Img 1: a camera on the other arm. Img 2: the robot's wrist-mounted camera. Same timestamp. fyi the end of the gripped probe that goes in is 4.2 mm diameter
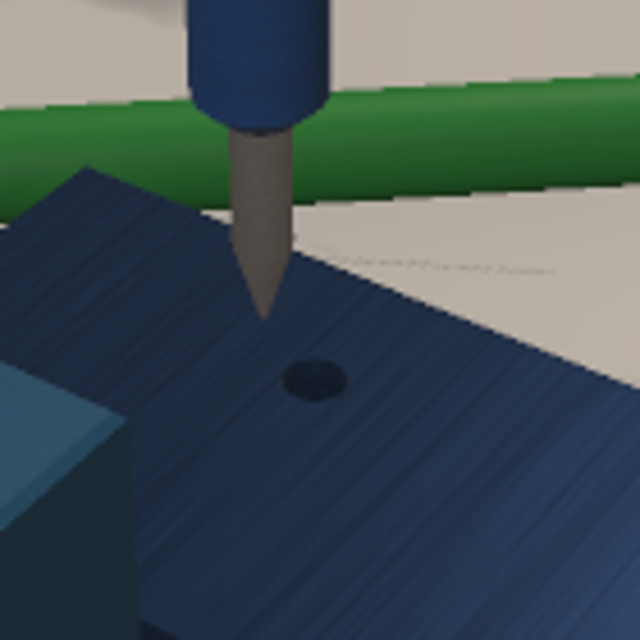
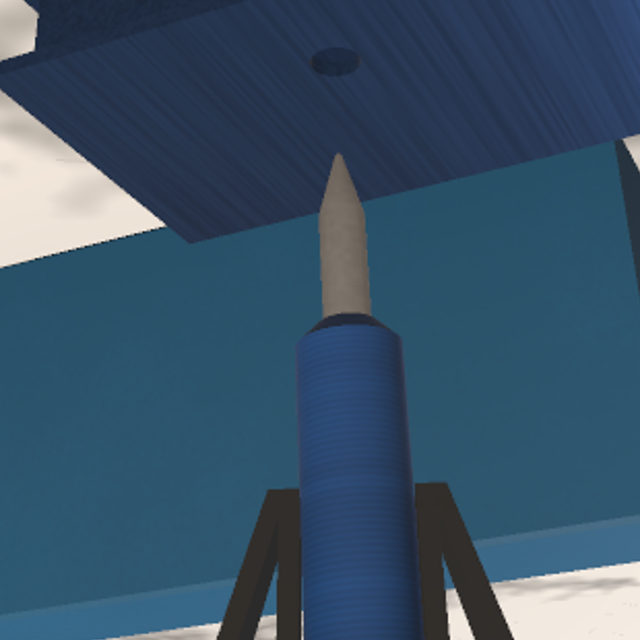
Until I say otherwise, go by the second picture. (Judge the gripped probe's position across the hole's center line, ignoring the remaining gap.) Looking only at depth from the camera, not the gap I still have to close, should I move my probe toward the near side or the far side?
Toward the near side.
